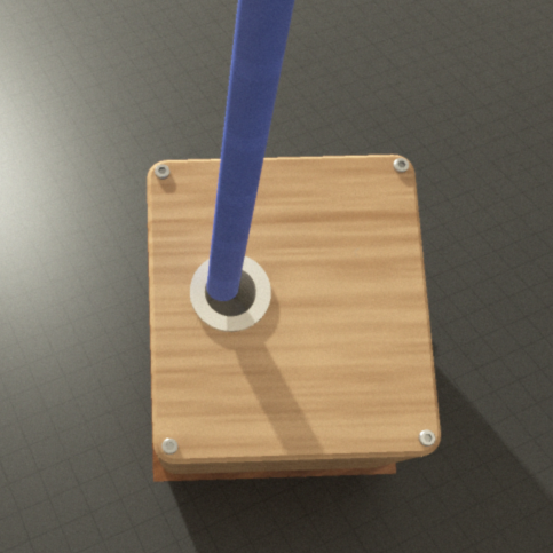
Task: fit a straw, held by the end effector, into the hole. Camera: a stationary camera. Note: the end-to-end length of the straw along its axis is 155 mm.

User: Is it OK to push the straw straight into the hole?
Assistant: No. Tilt the straw's tail end 13 degrees closer to the camera, pivoting on its tip. Shift the straw 2.9 mm right. Then push it straight in.

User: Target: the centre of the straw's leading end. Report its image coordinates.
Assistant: (222, 287)

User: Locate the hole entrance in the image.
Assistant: (230, 291)

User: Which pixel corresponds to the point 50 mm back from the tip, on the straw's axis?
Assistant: (238, 179)

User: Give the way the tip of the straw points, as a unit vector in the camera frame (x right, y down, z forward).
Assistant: [-0.04, 0.39, 0.92]

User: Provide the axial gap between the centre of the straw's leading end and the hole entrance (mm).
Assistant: 3.8 mm

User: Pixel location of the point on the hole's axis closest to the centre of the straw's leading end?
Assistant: (231, 287)

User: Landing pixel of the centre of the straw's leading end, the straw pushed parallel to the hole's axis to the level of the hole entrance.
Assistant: (221, 291)
